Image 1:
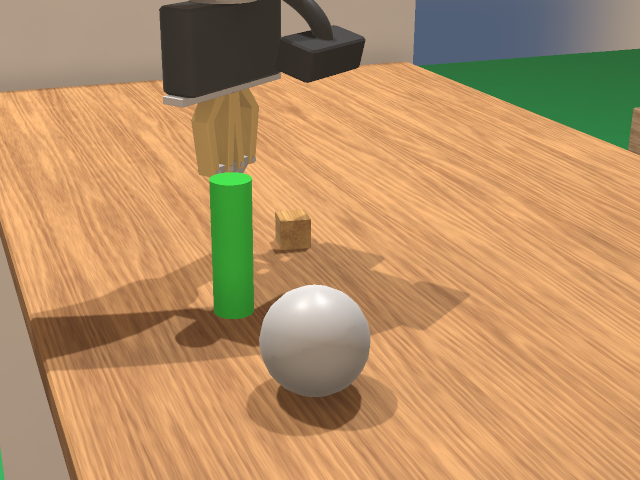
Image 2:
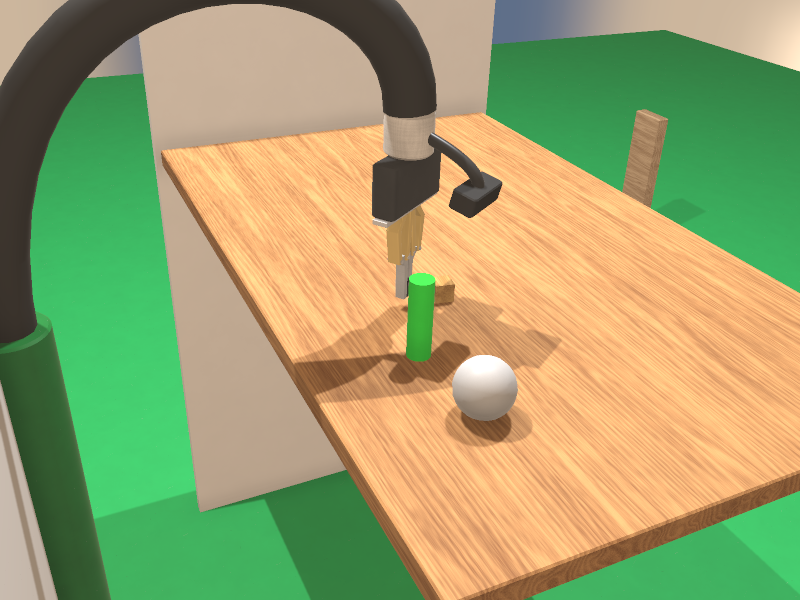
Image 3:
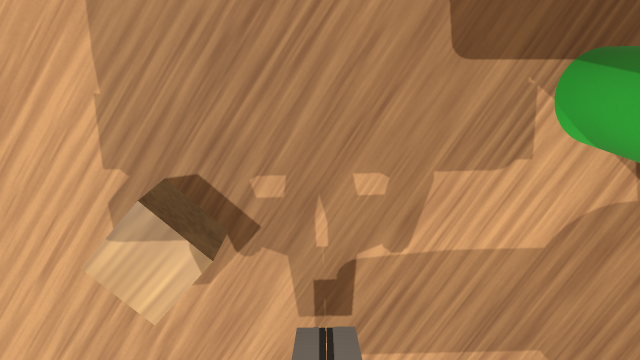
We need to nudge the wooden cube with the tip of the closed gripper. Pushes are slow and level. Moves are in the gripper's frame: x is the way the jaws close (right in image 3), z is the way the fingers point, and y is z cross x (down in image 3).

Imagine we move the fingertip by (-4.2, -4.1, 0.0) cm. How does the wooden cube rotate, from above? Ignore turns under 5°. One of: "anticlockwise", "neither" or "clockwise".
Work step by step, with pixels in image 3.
The push goes from (326, 346) to (166, 214).
In image 3, it goes mostly left.
The center of mass is at (160, 248). Projected to the push's height, it's at (155, 253).
The push's line passes above the center of mass.
Pushing left, above the center of mass, turns it counterclockwise.
Answer: anticlockwise
